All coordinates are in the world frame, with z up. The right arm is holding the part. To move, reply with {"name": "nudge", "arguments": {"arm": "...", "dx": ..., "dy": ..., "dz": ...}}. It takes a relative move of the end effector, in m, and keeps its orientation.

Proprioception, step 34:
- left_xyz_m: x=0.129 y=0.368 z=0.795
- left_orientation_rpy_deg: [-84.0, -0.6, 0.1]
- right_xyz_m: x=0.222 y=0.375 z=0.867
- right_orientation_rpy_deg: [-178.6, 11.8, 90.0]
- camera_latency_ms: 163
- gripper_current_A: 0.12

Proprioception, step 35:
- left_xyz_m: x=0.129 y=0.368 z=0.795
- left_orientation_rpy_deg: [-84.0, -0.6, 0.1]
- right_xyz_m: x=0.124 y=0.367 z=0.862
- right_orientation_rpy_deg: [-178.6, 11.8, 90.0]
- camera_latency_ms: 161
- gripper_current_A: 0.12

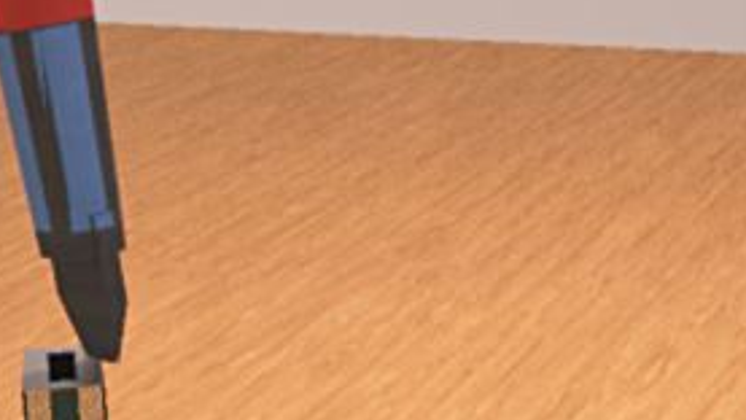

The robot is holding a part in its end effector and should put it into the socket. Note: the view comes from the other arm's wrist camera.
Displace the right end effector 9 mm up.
{"name": "nudge", "arguments": {"arm": "right", "dx": 0.000, "dy": 0.000, "dz": 0.009}}
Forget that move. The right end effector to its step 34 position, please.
{"name": "nudge", "arguments": {"arm": "right", "dx": 0.098, "dy": 0.008, "dz": 0.005}}
